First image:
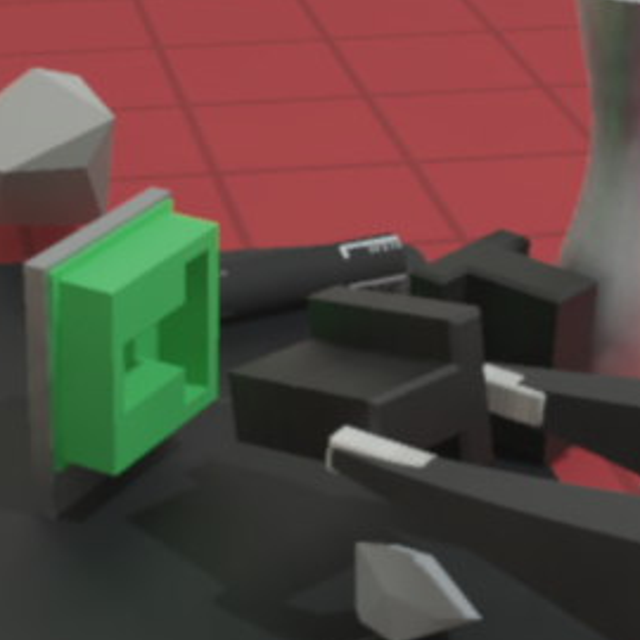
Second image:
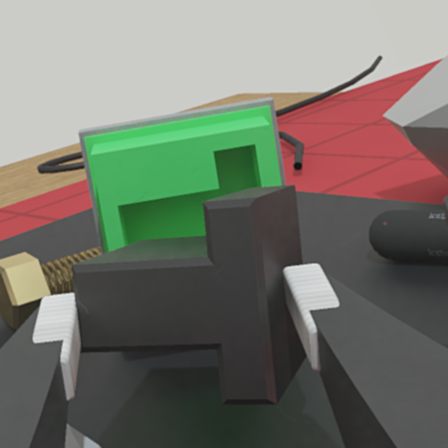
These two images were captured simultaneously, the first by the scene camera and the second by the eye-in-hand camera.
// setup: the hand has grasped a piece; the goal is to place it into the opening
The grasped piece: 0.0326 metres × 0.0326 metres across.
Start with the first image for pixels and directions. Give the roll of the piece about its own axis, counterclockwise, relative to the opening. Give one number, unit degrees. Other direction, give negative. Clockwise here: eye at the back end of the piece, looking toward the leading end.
-2.5
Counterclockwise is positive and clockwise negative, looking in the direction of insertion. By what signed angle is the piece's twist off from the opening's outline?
-2.5°
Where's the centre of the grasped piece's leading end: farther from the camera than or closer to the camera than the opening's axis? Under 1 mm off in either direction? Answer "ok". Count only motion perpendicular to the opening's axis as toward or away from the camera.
Farther
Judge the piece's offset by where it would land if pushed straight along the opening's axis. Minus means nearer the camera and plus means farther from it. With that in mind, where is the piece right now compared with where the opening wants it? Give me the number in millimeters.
+5.0 mm
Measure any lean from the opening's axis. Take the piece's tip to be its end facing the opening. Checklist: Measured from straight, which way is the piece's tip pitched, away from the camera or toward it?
The tip is pitched 20.3° away from the camera.
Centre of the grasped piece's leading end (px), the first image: (286, 382)
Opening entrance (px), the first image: (167, 348)
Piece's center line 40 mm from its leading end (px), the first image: (430, 411)
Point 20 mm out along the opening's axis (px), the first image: (250, 370)
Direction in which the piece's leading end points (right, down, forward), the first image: [-0.66, -0.16, 0.74]
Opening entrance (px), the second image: (194, 226)
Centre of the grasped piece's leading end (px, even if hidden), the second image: (223, 270)
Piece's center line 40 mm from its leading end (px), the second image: (167, 305)
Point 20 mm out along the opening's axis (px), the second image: (199, 251)
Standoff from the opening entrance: 26.1 mm
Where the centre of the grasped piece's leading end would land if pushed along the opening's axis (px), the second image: (214, 234)
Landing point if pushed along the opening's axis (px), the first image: (178, 352)
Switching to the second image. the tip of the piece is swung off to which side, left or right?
right
